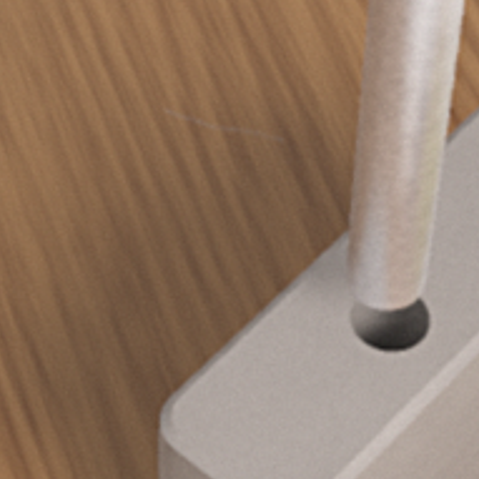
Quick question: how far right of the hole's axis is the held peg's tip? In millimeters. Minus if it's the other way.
-1.4
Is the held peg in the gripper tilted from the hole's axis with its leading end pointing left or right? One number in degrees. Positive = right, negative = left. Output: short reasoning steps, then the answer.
Leading end at (385, 280)
30 mm back along its center line: (402, 124)
If it were straight, that would be at (408, 131)
The difference has a component of 7.6 px left
At about 8.72 px/mm, that's 7.6 / 8.72 = 0.9 mm
Its upper end leans asin(0.9 / 30) = 2° that way, so its leading end points right
Answer: 2
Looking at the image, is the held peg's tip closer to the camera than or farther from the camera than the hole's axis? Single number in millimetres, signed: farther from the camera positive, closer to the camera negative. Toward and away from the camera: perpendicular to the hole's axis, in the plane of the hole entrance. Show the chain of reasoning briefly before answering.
Leading end at (385, 280), hole at (390, 318)
Gap along the axis ≈ 10.8 mm
Pushed straight in, it lands at (377, 327)
Its miss has a component of 11.2 px closer to the camera
Scale that way ≈ 6.3 px/mm
Offset = 11.2 / 6.3 = 1.8 mm
Answer: -1.8
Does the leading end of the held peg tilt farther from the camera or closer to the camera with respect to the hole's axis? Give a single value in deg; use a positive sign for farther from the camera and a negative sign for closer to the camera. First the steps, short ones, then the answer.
If it were straight, the held peg would be seen about 35° from end-on
It's seen about 37° from end-on
Its upper end leans 37 - 35 = 2° farther from the camera, so its leading end points closer to the camera
Answer: -2
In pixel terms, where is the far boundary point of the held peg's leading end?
(389, 254)
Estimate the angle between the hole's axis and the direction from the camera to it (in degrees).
34°
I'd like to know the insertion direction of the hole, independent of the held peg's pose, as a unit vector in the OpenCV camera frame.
[0.00, 0.54, 0.84]
